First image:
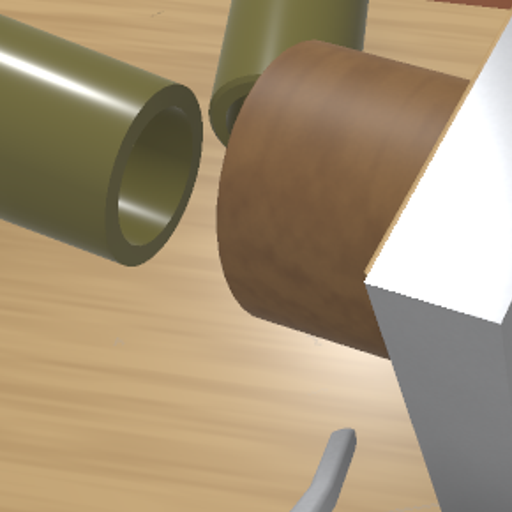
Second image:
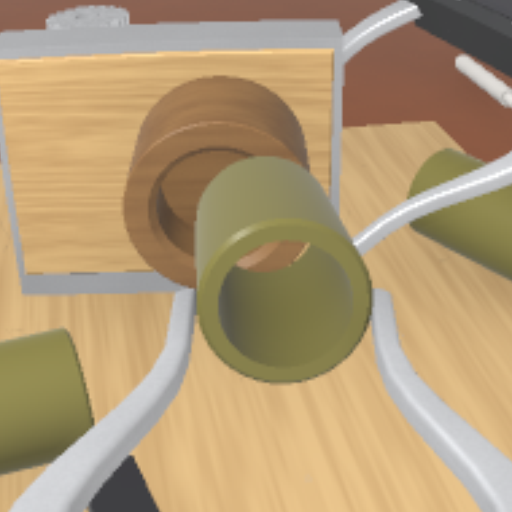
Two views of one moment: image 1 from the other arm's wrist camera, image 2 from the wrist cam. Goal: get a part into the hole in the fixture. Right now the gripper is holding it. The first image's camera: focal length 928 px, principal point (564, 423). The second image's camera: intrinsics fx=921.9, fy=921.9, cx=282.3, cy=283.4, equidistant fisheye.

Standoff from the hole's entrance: 0.0181 m
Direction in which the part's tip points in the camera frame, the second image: [-0.09, -0.33, 0.94]

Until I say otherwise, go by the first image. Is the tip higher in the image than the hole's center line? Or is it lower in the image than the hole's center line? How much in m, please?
0.0053 m lower

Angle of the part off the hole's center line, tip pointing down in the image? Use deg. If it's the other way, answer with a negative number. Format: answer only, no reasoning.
5

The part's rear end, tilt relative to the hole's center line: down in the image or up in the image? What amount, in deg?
5 degrees up
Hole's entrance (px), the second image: (218, 211)
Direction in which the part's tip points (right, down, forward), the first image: [0.93, 0.35, 0.06]

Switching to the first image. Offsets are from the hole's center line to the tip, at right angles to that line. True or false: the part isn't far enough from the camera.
True

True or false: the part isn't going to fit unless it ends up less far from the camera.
False
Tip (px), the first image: (157, 177)
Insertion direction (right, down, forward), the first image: [0.94, 0.30, -0.16]
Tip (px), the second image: (264, 223)
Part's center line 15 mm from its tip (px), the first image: (68, 143)
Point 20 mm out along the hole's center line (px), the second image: (217, 253)
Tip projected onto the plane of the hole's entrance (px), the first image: (256, 207)
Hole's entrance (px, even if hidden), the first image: (298, 185)

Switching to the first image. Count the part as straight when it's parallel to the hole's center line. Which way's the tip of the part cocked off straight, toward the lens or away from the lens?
Away

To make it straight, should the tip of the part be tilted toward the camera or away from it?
The tip should be tilted 12° toward the camera.
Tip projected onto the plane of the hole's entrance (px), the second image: (262, 187)
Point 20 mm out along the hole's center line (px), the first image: (195, 155)
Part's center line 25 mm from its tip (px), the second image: (273, 257)
